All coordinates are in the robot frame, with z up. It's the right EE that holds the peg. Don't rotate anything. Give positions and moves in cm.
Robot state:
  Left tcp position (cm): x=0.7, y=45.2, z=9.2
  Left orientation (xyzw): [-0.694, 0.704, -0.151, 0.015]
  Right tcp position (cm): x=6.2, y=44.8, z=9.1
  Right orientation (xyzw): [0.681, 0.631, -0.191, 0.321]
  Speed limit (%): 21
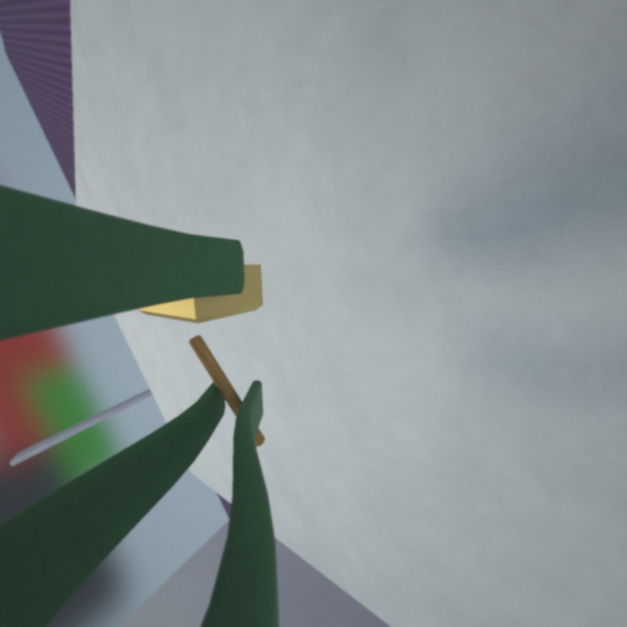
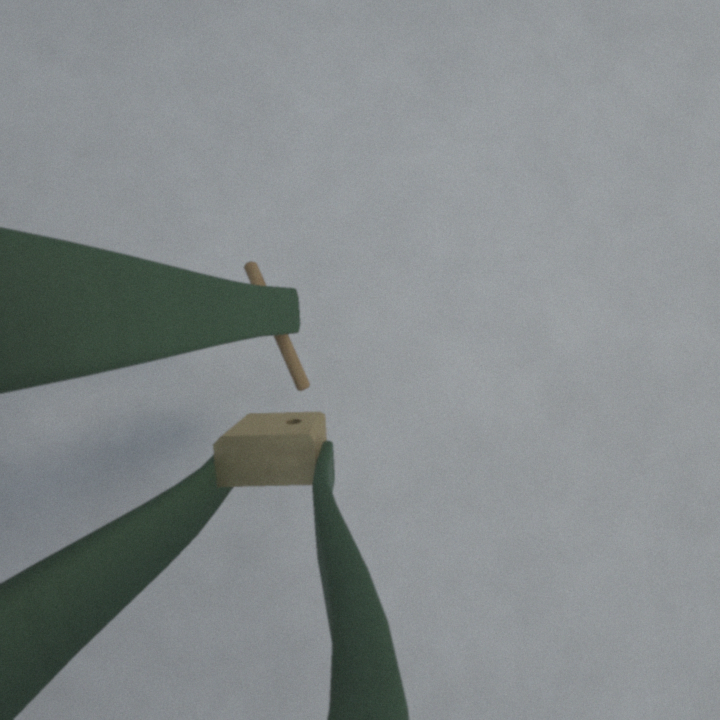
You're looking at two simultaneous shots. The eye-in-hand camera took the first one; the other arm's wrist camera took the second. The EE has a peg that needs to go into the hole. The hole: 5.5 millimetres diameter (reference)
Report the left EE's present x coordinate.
0.7 cm
